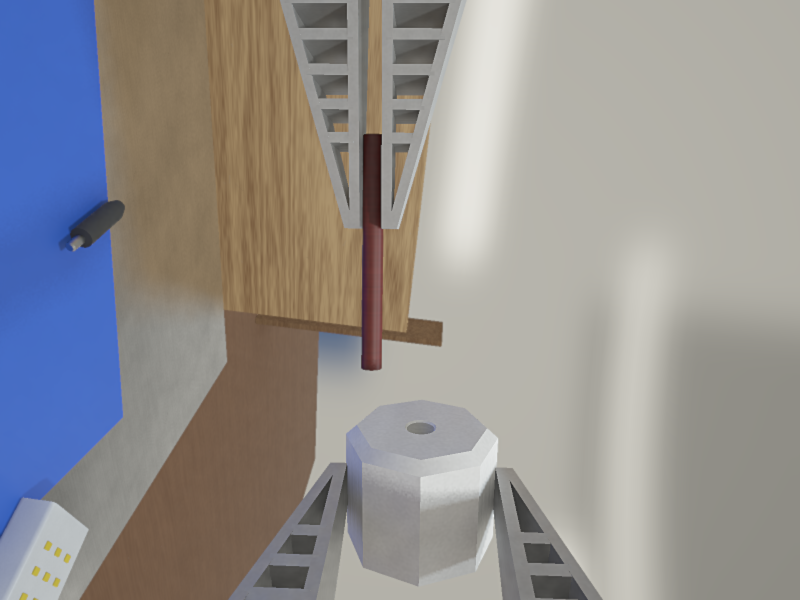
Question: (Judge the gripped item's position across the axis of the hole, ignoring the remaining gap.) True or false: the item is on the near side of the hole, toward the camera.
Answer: False
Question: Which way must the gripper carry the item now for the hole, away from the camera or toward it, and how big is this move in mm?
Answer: Toward the camera, 27.6 mm.
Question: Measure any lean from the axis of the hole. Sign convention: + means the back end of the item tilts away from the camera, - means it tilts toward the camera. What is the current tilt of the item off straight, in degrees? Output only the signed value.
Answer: +8
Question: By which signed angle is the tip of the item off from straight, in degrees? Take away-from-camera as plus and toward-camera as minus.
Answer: -8°
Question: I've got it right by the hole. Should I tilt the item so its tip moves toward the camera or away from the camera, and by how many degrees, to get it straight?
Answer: Tip away from the camera, 8°
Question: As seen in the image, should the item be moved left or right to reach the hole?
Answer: Right
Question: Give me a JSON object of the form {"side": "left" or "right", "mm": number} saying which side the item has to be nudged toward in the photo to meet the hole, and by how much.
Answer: {"side": "right", "mm": 11.6}
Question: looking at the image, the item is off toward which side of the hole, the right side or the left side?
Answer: the left side
